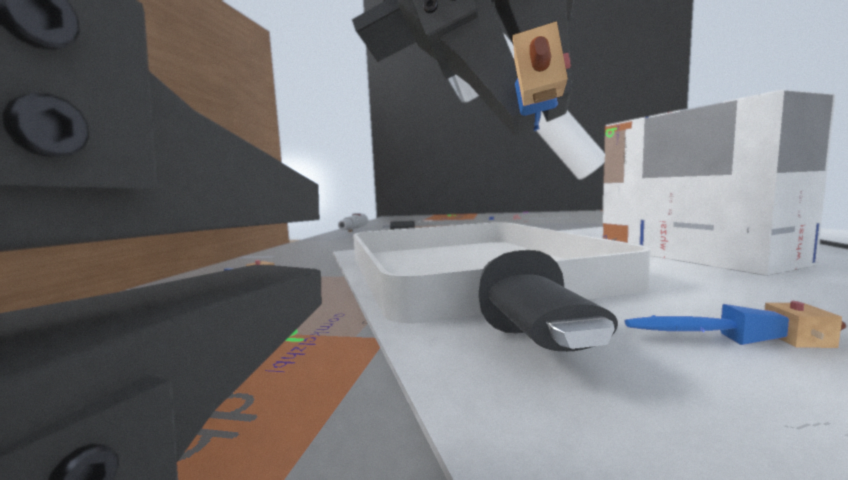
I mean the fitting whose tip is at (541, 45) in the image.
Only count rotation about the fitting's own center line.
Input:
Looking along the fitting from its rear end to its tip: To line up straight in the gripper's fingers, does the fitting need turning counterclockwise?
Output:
no

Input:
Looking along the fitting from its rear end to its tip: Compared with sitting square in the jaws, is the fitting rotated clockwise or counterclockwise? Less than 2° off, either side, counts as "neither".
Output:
counterclockwise
